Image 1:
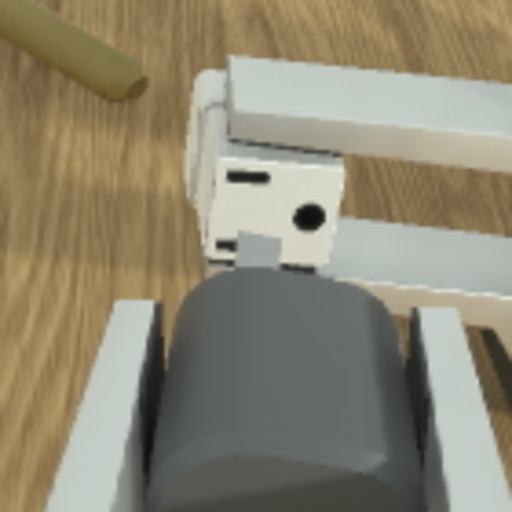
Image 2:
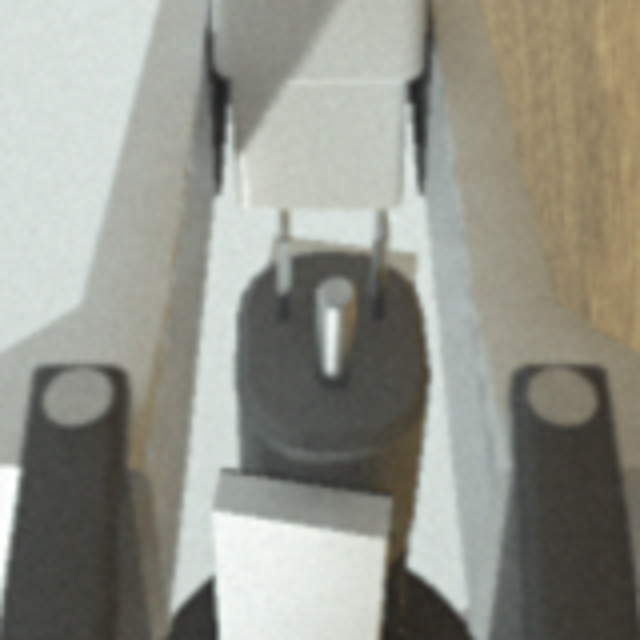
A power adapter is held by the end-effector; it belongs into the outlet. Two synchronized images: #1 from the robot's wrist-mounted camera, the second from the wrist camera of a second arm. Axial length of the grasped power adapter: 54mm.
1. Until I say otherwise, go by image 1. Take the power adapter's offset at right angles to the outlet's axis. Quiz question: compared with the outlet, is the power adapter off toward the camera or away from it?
Away from it
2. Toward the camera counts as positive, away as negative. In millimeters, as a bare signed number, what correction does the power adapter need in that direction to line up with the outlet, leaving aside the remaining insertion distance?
1.8
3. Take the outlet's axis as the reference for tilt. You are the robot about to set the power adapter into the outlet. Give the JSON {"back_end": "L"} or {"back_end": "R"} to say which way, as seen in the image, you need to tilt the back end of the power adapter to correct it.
{"back_end": "R"}
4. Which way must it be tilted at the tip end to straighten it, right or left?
left
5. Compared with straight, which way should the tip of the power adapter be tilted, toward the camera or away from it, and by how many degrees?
Toward the camera, 4°
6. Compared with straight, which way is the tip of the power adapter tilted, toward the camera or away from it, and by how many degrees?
Away from the camera, 4°
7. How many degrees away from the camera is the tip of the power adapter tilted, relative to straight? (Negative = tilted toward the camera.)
4°
